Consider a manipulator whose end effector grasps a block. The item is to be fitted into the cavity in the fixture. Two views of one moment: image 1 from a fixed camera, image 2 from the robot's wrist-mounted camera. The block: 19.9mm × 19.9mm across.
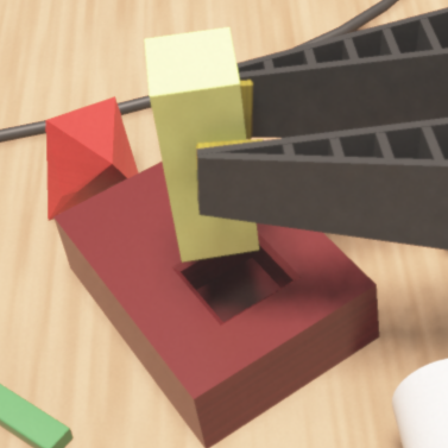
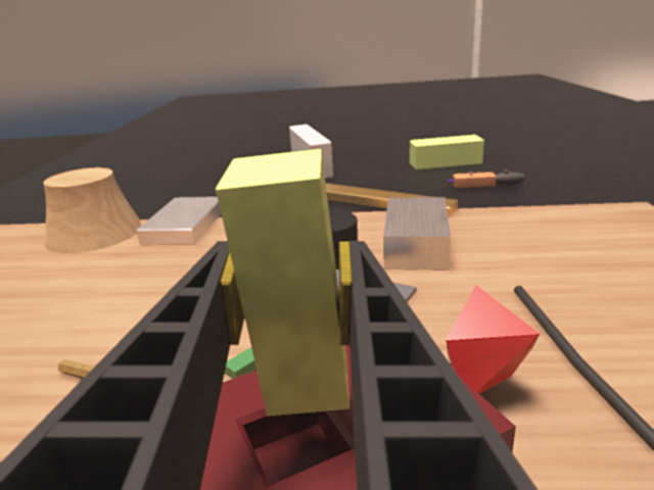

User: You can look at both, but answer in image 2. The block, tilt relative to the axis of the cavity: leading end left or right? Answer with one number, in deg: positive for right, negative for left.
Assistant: 3.2
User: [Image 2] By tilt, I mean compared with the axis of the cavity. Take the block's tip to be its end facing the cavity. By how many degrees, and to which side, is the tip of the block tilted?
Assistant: 3.2° to the right
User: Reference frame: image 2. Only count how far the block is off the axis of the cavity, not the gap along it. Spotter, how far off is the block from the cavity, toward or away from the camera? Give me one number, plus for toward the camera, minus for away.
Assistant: -2.2 mm
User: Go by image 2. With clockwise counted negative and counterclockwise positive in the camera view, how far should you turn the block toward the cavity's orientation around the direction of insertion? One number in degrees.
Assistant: +26.3°
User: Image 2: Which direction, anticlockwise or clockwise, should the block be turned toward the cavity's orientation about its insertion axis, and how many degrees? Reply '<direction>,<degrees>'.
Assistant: anticlockwise,26.3
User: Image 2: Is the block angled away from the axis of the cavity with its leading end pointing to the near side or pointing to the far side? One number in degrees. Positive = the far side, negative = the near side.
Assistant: 1.0
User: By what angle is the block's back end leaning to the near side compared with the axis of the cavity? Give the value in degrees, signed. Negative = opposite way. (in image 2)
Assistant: 1.0
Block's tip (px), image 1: [216, 226]
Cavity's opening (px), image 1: [235, 272]
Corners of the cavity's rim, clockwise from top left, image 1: [179, 267], [247, 229], [293, 276], [222, 319]
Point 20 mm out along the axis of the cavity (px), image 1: [226, 220]
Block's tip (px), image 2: [309, 384]
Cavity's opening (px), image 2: [294, 432]
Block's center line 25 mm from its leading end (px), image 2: [295, 302]
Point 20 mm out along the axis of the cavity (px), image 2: [287, 371]
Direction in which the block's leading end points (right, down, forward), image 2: [0.12, 0.89, 0.43]
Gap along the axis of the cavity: 0.0133 m
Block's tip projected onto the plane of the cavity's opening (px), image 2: [313, 423]
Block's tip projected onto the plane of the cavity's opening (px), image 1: [223, 260]
